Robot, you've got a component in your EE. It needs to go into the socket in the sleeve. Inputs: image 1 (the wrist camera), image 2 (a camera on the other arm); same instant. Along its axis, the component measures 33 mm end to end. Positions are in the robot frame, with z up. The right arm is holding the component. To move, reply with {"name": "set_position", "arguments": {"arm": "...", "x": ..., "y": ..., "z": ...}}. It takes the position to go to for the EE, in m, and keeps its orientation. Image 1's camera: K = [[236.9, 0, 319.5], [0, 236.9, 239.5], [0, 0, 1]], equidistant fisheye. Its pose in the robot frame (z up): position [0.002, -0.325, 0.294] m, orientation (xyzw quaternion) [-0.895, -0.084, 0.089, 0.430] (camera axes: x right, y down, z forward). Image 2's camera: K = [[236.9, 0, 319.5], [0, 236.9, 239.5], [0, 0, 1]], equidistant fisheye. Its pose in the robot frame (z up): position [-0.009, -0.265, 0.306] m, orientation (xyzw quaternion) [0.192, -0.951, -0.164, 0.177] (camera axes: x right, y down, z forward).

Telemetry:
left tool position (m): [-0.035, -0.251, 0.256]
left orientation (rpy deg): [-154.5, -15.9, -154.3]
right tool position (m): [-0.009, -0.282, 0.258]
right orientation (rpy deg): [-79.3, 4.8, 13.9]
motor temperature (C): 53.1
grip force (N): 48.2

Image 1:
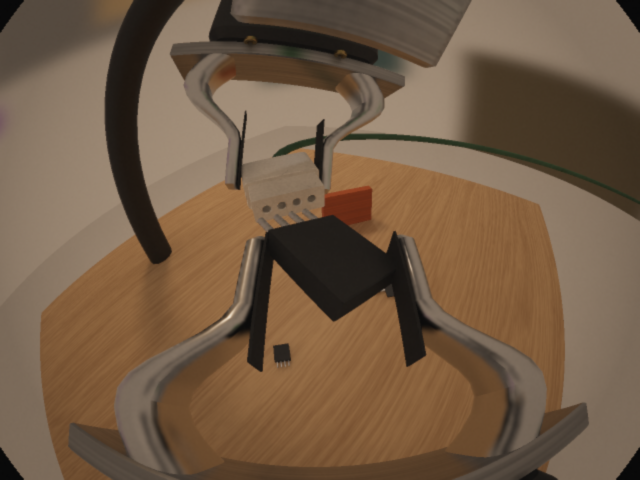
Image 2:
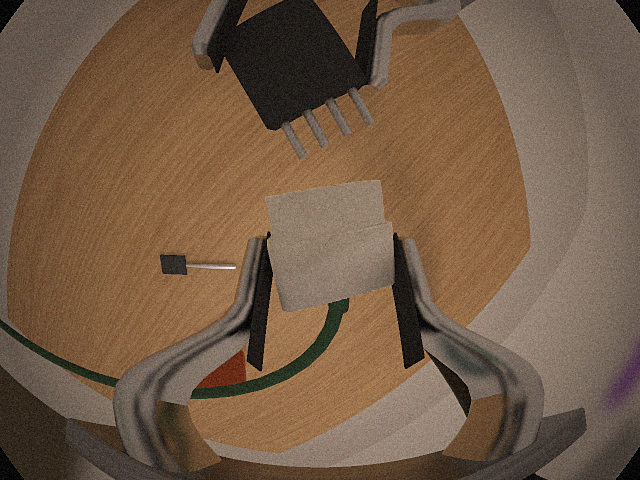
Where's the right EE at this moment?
[-0.009, -0.282, 0.258]

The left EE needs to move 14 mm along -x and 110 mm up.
{"name": "set_position", "arguments": {"arm": "left", "x": -0.049, "y": -0.251, "z": 0.366}}
